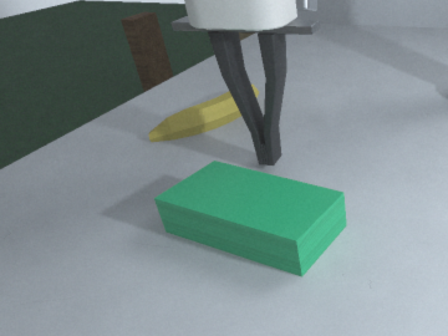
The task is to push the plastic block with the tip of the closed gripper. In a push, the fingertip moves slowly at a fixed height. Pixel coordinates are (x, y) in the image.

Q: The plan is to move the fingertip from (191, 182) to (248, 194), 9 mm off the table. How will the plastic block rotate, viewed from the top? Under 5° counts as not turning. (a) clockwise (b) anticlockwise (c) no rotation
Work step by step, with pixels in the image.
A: In the image, it goes mostly right.
The center of mass is at (253, 212). Projected to the push's height, it's at (254, 218).
The push's line passes above the center of mass.
Pushing right, above the center of mass, turns it clockwise.
Answer: a
